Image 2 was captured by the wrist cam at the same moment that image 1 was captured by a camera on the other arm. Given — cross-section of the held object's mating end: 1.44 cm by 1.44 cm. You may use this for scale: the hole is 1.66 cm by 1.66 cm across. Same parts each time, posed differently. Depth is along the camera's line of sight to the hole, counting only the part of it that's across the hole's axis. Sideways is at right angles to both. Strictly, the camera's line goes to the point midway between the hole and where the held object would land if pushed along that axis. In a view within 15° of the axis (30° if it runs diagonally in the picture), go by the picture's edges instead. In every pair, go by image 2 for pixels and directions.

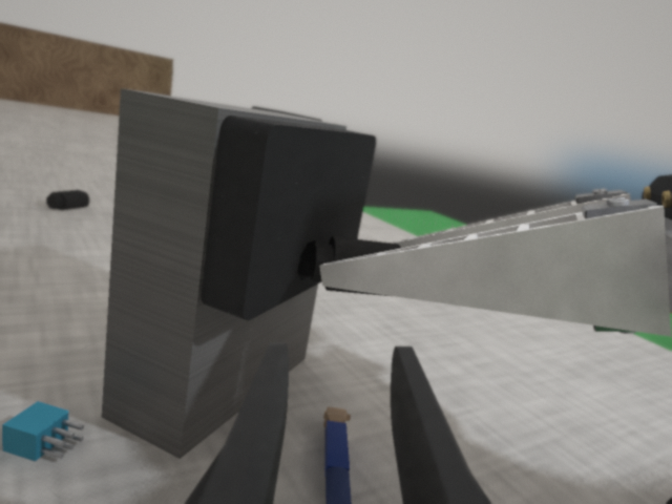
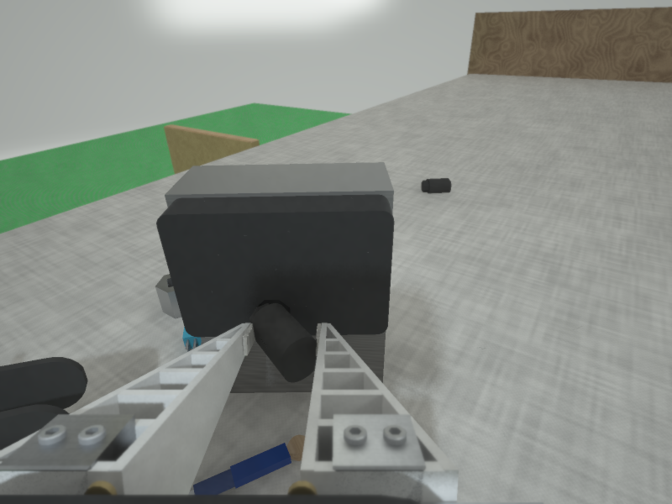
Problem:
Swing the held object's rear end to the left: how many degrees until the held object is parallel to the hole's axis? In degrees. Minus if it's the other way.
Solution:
33
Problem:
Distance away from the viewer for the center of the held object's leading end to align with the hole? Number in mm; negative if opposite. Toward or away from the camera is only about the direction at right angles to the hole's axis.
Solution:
0.2
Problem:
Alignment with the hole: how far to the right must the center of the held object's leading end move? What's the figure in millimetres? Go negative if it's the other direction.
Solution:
4.1
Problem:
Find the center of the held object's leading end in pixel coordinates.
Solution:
(263, 317)
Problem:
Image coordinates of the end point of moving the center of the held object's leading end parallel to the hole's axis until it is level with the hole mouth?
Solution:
(265, 311)

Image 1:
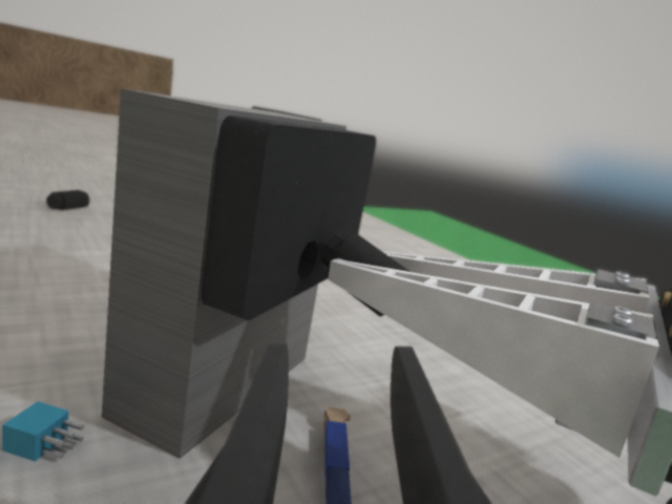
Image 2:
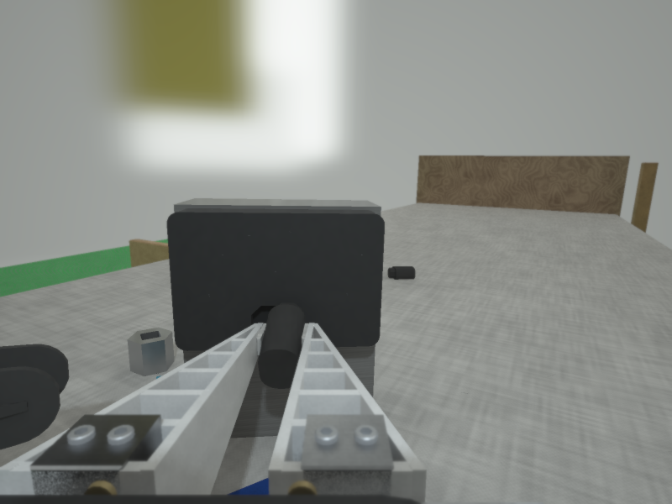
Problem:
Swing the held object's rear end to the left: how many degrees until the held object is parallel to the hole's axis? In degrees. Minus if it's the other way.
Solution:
-3
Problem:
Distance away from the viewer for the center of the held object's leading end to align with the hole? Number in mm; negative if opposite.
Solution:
6.8
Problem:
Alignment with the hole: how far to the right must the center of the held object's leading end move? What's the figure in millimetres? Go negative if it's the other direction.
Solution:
-9.2
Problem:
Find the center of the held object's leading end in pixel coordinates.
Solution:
(288, 314)
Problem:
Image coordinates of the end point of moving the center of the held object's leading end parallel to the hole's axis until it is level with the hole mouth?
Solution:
(288, 310)

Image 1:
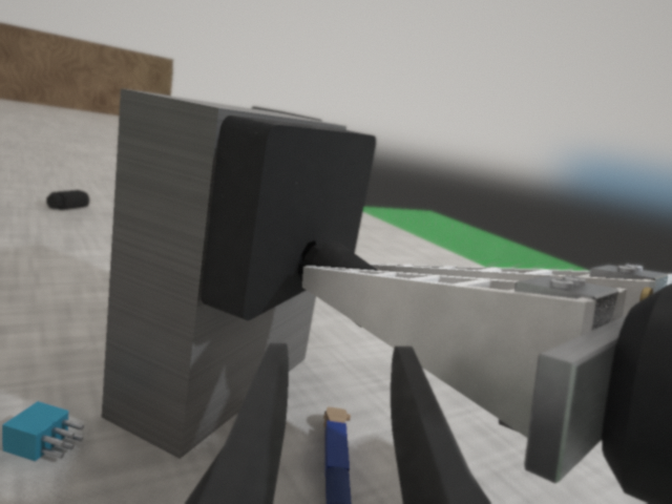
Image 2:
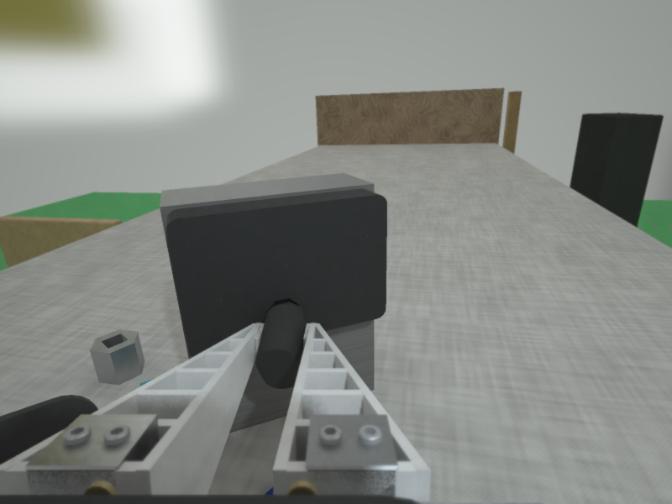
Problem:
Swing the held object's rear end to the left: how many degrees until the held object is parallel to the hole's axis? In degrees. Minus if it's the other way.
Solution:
-24
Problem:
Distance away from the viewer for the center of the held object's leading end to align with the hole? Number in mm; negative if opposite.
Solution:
0.8
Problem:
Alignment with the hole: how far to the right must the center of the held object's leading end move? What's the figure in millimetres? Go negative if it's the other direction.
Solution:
-2.1
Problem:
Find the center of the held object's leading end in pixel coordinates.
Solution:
(288, 314)
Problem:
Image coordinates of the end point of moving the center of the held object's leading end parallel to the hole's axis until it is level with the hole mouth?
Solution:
(286, 311)
